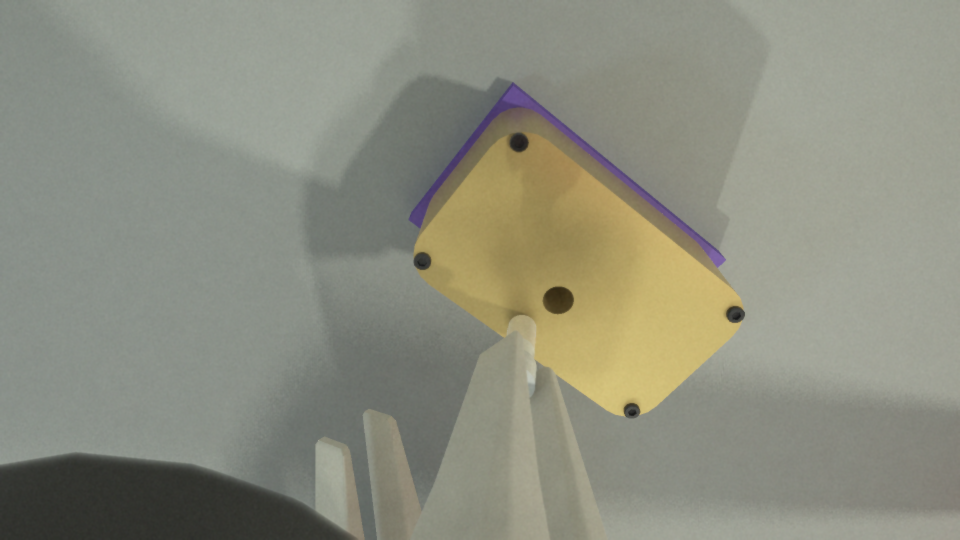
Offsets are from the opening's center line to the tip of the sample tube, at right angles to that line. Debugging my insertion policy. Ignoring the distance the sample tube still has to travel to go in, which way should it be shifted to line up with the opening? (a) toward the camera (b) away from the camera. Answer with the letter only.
a
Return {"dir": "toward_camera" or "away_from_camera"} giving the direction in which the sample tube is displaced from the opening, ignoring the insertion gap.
{"dir": "away_from_camera"}
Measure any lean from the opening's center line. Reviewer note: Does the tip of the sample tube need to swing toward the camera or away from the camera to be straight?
The tip needs to swing 8° toward the camera.
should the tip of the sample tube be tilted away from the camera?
no
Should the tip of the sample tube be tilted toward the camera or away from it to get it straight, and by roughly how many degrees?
Toward the camera, 8°
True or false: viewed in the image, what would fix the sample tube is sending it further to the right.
True
